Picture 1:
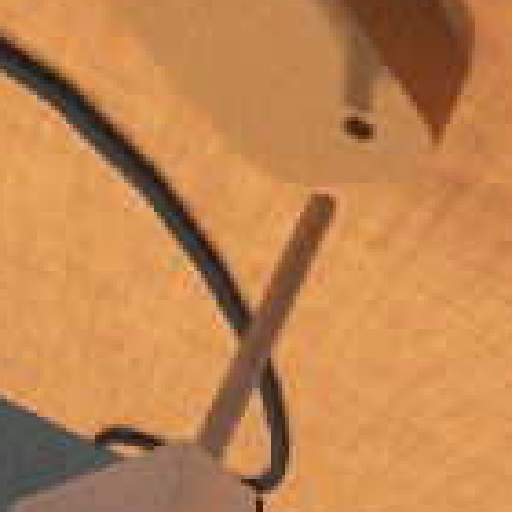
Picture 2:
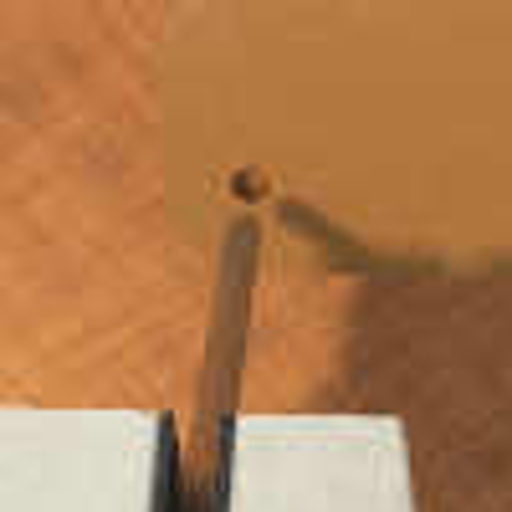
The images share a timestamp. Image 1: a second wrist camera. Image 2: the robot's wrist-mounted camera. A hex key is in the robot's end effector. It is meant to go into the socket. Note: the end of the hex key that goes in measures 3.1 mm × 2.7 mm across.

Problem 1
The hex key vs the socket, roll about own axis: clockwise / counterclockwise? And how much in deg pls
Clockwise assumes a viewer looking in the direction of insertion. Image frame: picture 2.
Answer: Can't tell exactly from this view: somewhere between 12 degrees clockwise and 22 degrees counterclockwise. I'd look again from closer, or from another side.

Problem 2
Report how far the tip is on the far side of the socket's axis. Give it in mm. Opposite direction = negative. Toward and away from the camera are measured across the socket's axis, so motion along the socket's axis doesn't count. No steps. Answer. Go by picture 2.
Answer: -0.1

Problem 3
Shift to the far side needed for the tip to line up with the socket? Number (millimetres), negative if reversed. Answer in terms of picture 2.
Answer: 0.1
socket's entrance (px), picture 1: (358, 129)
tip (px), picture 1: (324, 200)
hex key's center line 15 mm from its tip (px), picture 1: (266, 327)
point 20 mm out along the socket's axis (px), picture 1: (282, 292)
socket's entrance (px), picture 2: (251, 187)
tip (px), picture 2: (244, 228)
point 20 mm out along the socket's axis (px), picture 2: (235, 288)
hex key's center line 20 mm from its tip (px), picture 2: (226, 342)
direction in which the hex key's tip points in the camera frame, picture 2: [-0.02, -0.50, 0.86]
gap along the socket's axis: 9.0 mm
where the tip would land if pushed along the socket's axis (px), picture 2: (251, 186)
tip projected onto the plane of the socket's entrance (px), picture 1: (357, 129)

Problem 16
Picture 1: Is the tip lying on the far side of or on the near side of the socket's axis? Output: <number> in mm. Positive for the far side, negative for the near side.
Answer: 0.1
